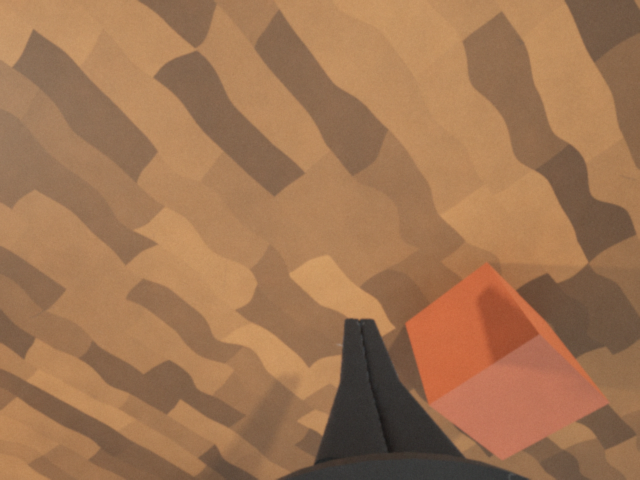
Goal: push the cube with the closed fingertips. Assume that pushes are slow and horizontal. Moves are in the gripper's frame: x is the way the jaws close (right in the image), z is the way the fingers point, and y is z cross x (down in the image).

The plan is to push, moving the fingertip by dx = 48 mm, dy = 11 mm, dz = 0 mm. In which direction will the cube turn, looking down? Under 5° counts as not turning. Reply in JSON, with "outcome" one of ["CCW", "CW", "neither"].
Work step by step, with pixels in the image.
The push goes from [359, 323] to [510, 353].
In the image, it goes mostly right.
The center of mass is at [494, 357]. Projected to the push's height, it's at [508, 385].
The push's line passes above the center of mass.
Pushing right, above the center of mass, turns it clockwise.
Answer: {"outcome": "CW"}

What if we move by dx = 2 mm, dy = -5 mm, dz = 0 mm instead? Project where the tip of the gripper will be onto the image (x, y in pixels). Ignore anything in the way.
[368, 311]

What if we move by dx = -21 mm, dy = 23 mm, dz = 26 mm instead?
[296, 325]
